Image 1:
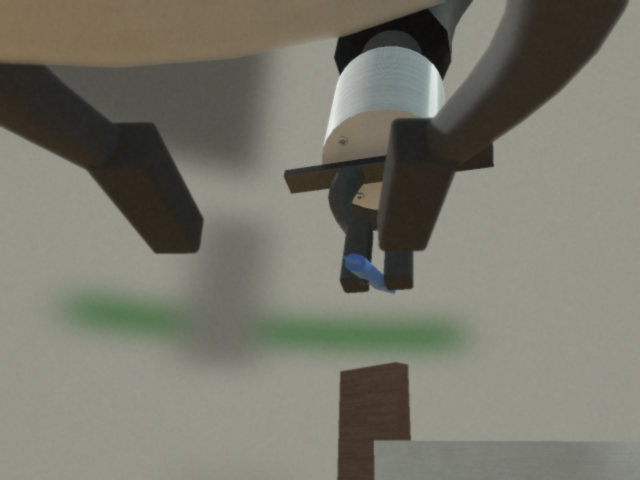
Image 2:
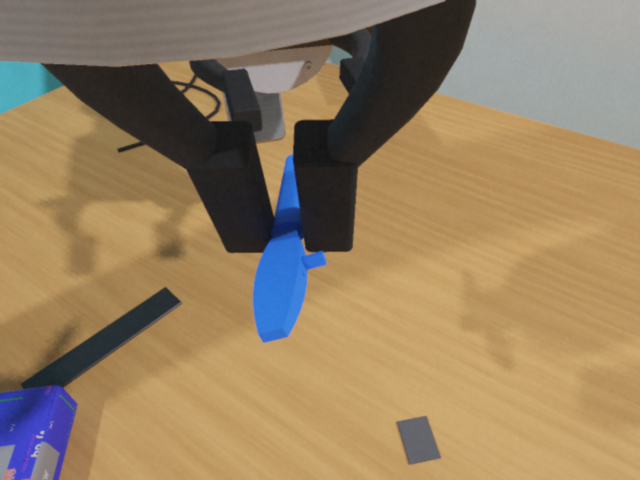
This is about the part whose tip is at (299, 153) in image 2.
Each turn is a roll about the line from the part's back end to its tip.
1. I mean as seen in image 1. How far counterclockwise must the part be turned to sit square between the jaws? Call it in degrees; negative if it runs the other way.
18
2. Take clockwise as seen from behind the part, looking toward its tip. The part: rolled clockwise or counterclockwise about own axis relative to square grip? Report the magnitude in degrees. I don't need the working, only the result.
Counterclockwise, 18°
